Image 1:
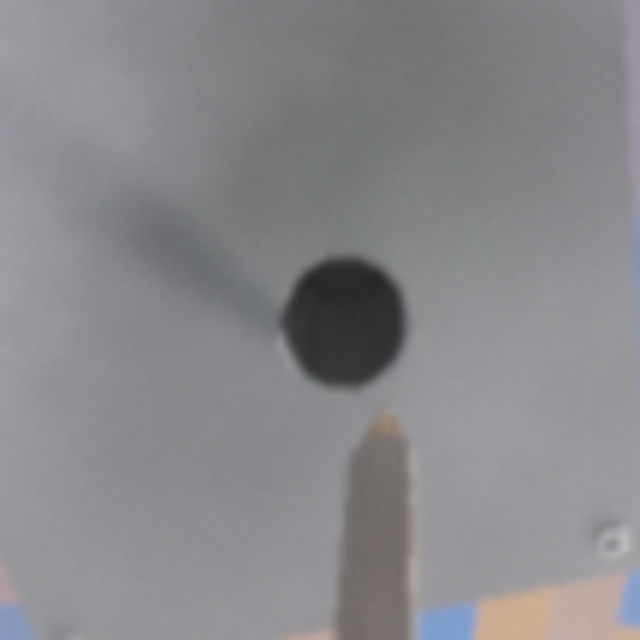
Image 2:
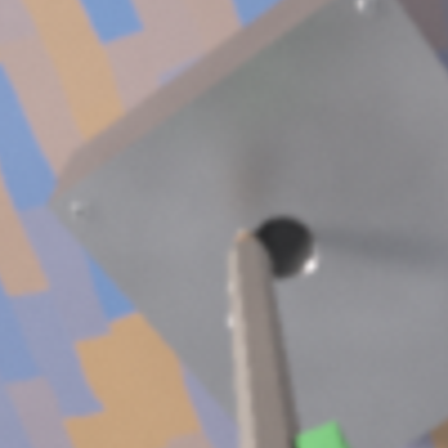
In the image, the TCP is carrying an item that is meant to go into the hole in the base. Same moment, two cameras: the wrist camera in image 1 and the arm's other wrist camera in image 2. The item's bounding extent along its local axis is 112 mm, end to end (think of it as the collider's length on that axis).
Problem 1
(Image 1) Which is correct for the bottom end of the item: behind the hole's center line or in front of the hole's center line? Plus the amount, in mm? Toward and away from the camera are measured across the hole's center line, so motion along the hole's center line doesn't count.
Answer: behind, 9.4 mm
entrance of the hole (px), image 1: (344, 326)
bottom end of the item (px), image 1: (386, 408)
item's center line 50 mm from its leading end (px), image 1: (378, 613)
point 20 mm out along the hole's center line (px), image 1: (345, 385)
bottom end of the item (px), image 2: (244, 228)
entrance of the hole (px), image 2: (282, 249)
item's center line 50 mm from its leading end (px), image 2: (256, 329)
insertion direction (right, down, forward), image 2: [-0.02, -0.29, 0.96]
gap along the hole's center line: 2.3 mm
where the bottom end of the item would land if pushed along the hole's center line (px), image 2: (244, 224)
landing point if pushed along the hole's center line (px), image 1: (385, 401)

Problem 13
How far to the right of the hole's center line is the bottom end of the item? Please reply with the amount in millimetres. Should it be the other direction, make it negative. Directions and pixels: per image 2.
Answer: -8.1

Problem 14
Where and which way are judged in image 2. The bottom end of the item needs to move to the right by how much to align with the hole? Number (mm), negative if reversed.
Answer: +8.1
